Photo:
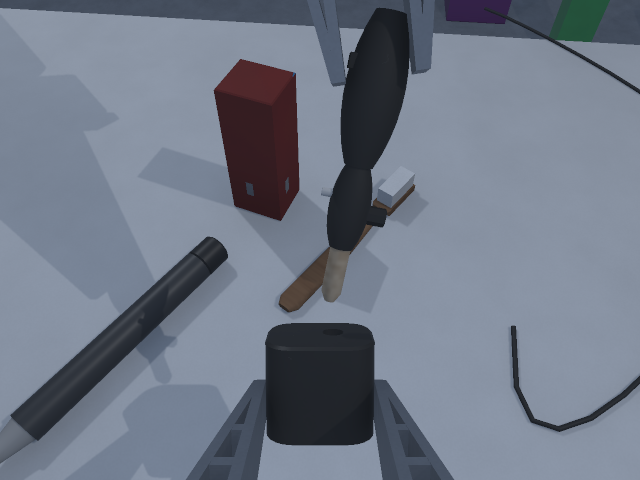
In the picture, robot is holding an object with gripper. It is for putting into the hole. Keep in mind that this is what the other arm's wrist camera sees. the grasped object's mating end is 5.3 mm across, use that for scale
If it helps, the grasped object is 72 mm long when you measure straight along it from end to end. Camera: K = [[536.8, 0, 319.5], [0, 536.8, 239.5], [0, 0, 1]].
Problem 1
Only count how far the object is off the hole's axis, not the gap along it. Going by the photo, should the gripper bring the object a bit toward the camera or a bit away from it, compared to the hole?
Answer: A bit away from the camera, 3.2 mm.
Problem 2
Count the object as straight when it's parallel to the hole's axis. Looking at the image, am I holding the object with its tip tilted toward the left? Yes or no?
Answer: Yes
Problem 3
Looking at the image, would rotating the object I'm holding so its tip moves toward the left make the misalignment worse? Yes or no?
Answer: Yes
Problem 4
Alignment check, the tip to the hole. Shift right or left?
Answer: right
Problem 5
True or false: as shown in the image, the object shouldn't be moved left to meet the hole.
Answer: True
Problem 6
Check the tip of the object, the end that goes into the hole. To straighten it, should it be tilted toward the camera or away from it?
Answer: Toward the camera
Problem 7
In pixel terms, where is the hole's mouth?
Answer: (333,332)
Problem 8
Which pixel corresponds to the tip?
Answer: (329,300)
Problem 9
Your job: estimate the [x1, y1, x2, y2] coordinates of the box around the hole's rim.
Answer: [322, 328, 343, 335]
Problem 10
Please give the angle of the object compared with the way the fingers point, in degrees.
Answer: 20°
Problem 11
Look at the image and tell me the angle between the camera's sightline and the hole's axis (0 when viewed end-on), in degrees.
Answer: 73°
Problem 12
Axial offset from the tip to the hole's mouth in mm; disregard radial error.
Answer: 9.8 mm
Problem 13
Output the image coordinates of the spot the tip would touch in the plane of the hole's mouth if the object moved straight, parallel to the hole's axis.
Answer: (329,335)
